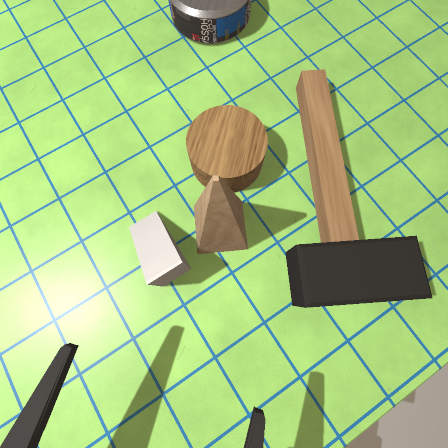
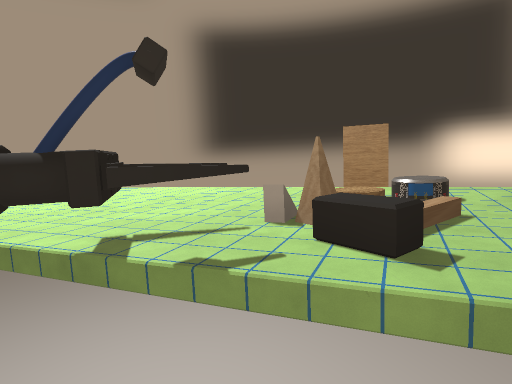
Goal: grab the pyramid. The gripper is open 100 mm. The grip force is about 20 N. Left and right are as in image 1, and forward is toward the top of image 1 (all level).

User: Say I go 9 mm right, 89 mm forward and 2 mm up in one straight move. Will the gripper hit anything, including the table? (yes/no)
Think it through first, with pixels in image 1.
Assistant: Path of the gripper's tip: (162, 376) to (185, 213)
Height above the table: 74 mm to 76 mm
Nothing is in the way.
Answer: no
